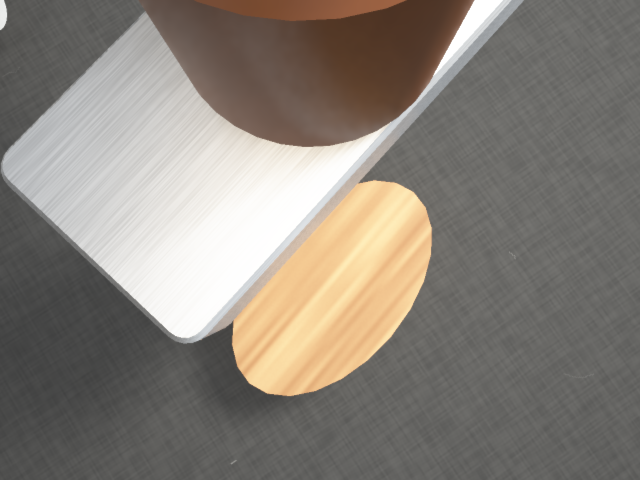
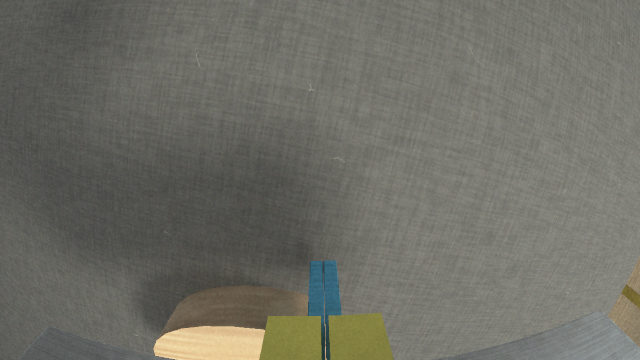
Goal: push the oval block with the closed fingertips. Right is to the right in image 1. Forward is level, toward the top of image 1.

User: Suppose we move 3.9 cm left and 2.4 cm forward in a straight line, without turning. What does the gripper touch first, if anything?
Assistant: Nothing
